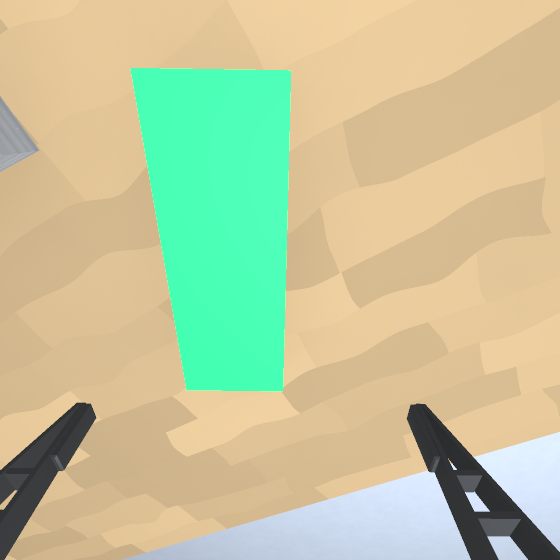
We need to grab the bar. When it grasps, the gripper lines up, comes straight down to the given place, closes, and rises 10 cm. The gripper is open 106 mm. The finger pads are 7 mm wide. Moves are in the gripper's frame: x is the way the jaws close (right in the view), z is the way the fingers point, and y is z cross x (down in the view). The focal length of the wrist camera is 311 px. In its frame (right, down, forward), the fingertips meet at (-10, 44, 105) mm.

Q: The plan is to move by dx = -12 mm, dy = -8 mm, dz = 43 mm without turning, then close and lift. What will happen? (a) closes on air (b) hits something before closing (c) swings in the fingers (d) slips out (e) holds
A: e
